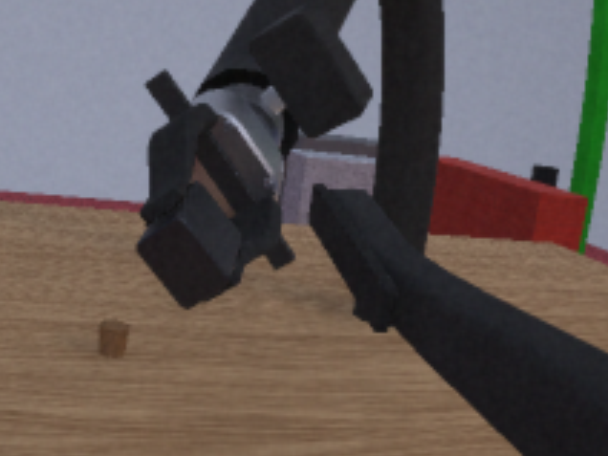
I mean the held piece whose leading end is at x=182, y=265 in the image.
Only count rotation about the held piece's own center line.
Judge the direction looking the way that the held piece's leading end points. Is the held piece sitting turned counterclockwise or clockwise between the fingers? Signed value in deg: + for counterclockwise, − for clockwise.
-3
